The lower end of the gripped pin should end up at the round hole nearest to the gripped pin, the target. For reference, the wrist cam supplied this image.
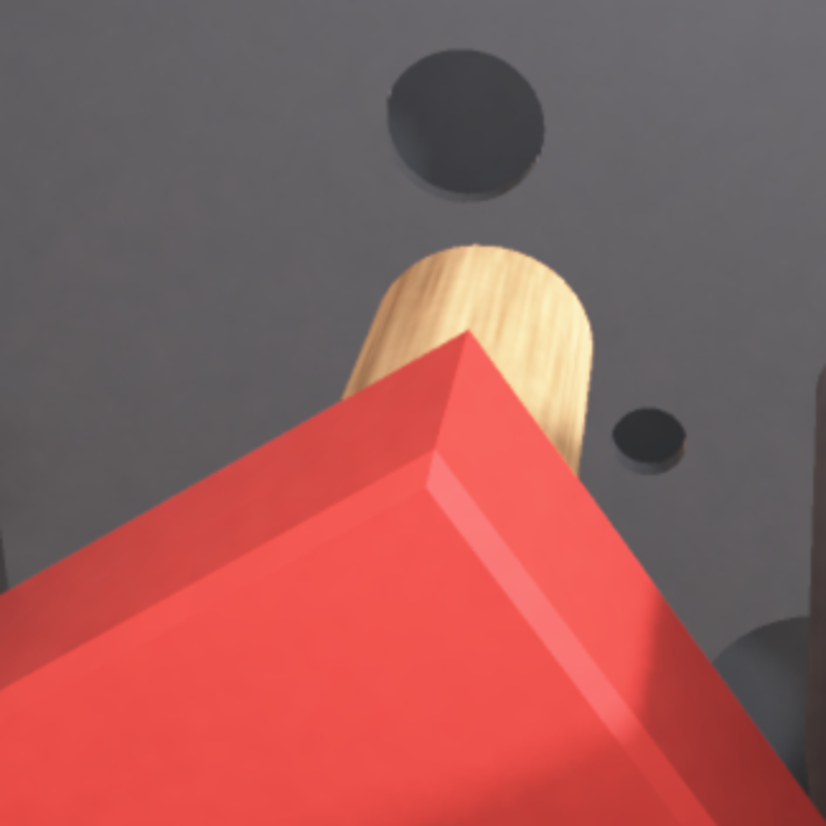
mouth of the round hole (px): (463,127)
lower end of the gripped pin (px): (482,346)
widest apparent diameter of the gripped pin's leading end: 220 px
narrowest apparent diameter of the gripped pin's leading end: 196 px
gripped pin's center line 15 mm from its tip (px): (433,534)
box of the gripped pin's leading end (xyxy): [372, 246, 591, 443]
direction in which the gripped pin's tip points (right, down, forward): [0.01, -0.32, 0.95]
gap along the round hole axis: 30.2 mm
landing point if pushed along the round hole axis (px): (538,134)
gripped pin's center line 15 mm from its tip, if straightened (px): (434,528)

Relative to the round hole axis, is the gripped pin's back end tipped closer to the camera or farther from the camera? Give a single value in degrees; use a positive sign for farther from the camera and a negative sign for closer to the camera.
1.0

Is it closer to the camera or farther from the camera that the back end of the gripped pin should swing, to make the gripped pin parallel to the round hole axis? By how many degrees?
1.0 degrees closer
